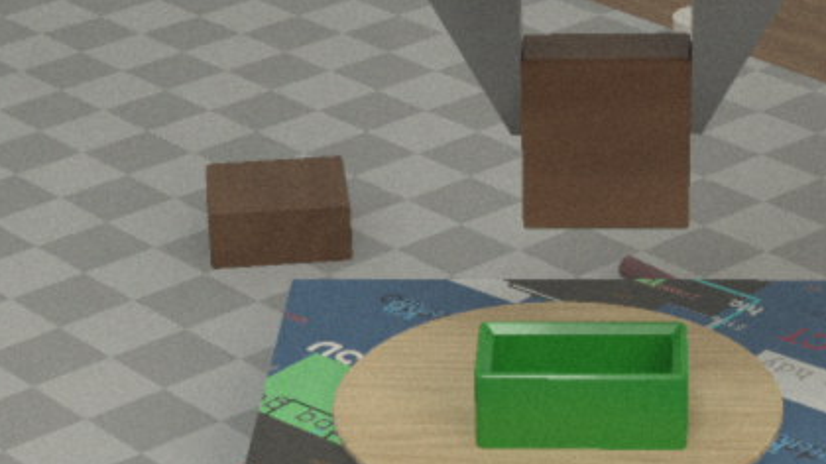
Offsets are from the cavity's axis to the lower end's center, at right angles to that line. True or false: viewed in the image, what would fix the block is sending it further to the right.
False
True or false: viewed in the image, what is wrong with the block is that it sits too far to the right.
True
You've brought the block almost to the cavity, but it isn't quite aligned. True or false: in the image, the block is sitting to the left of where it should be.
False
